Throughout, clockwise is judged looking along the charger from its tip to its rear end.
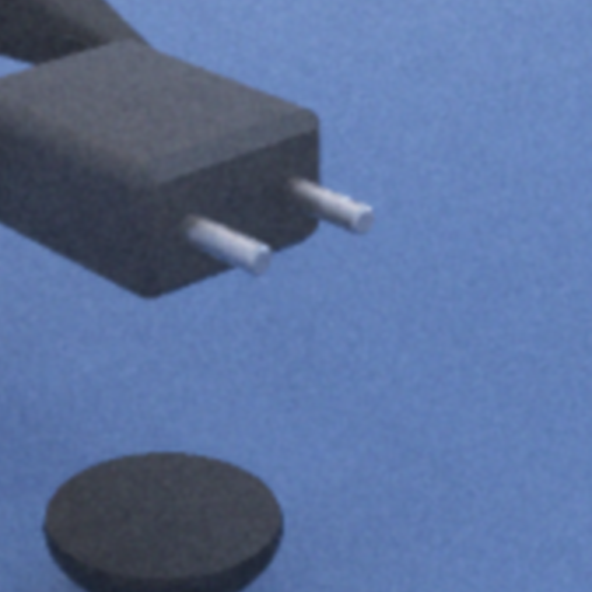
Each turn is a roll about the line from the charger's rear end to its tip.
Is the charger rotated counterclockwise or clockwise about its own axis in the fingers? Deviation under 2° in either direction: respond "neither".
neither
